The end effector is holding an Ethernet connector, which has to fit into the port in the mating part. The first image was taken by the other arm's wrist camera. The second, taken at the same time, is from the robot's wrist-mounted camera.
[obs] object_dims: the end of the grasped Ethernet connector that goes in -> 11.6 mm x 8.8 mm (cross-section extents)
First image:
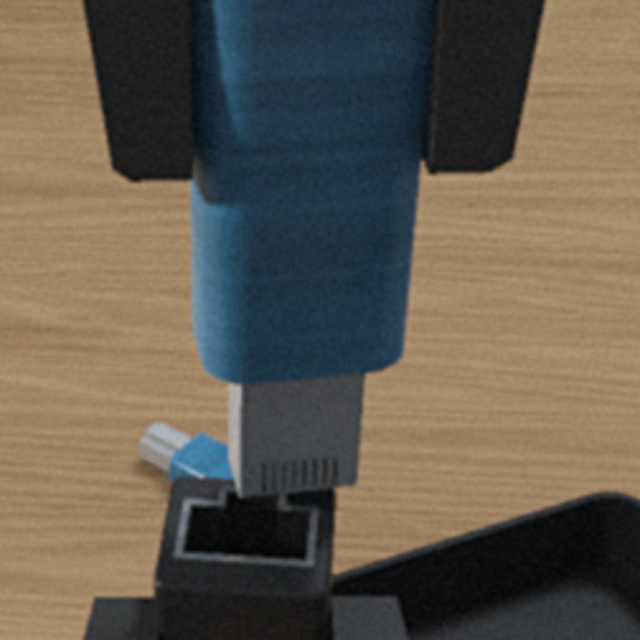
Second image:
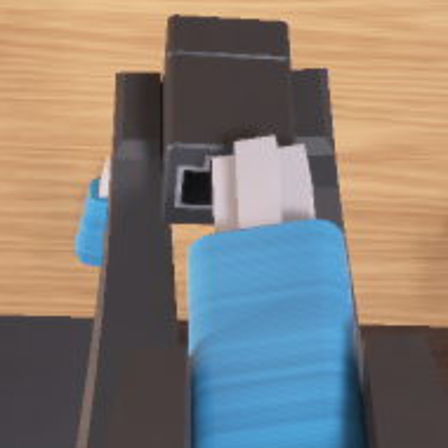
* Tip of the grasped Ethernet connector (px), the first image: (291, 472)
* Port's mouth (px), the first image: (247, 532)
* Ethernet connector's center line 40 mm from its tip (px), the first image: (306, 84)
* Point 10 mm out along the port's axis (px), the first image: (247, 453)
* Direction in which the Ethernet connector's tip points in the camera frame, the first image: [-0.01, 0.75, 0.67]
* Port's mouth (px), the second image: (227, 189)
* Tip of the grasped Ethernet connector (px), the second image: (262, 167)
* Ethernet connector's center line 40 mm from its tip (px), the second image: (279, 431)
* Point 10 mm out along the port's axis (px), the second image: (228, 249)
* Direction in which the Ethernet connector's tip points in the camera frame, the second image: [-0.05, -0.79, 0.61]
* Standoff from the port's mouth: 2.0 mm
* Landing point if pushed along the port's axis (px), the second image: (261, 155)
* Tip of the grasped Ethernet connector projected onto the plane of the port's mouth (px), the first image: (291, 487)
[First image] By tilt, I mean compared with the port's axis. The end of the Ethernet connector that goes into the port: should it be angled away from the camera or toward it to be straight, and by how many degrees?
Away from the camera, 3°
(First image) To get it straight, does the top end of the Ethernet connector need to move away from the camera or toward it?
Toward
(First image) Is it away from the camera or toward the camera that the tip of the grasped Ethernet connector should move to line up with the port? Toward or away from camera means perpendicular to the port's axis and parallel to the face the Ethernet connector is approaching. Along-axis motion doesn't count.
Toward
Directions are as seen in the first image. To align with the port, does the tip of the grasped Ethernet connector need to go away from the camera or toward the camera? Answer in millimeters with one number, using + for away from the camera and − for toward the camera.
-6.5
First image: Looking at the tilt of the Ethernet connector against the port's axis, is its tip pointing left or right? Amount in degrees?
Left, 1°
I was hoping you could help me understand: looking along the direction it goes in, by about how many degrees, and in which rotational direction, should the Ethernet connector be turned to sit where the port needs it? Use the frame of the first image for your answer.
16° clockwise
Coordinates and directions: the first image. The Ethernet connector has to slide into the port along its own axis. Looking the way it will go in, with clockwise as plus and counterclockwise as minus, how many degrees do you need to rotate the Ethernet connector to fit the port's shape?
+16°
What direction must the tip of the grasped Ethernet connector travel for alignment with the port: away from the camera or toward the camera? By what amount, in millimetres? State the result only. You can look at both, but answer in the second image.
Away, 6.3 mm
